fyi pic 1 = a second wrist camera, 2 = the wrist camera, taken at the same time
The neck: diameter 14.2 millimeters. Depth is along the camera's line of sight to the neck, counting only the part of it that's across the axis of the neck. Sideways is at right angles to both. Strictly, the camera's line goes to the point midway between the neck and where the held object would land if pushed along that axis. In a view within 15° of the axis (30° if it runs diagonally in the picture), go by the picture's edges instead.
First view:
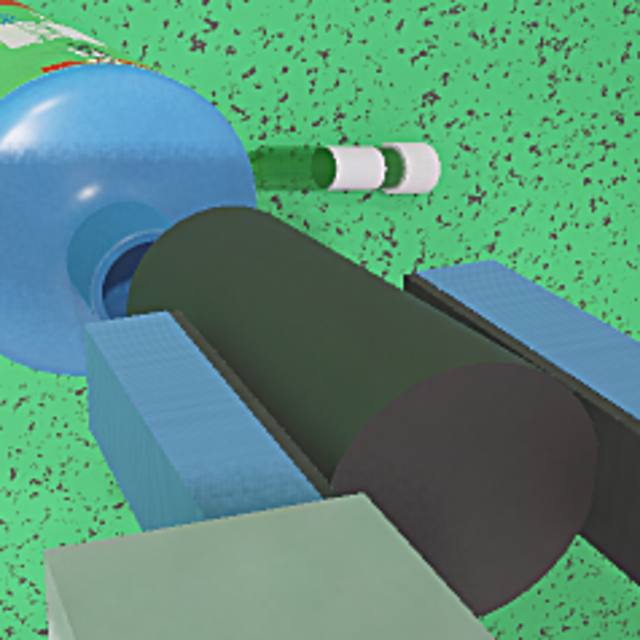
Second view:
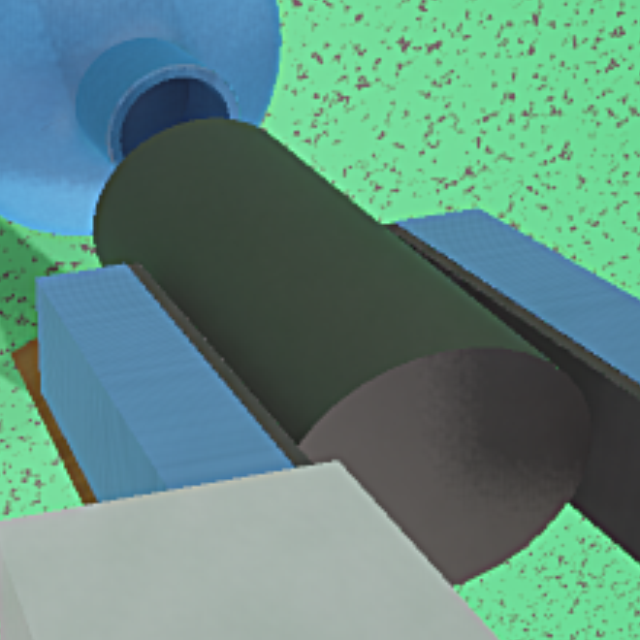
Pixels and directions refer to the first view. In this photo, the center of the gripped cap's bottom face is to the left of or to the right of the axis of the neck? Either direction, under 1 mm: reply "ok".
right

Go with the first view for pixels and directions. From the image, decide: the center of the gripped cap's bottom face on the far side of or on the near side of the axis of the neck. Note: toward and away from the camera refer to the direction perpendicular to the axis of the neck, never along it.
near side

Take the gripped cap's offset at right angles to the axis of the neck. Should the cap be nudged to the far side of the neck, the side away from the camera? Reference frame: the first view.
Yes

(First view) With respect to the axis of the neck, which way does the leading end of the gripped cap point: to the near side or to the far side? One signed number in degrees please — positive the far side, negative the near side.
0.5

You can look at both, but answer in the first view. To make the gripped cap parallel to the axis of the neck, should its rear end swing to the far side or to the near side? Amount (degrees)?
far side, 0.5°
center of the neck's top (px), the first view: (151, 288)
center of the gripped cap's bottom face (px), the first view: (218, 297)
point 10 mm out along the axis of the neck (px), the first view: (190, 331)
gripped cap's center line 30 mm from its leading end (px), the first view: (441, 482)
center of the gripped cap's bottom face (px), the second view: (195, 214)
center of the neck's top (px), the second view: (175, 130)
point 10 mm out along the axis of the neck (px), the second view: (225, 173)
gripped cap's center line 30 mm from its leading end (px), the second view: (413, 458)
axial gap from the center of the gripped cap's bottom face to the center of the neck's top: 10.3 mm
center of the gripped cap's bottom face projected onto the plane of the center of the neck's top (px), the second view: (146, 166)
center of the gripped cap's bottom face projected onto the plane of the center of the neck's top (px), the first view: (175, 255)

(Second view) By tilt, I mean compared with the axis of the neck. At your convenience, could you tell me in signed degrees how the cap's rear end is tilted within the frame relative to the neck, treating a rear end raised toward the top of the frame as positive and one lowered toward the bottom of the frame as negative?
-2.6°

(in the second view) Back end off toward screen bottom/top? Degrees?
Toward screen bottom, 2.6°
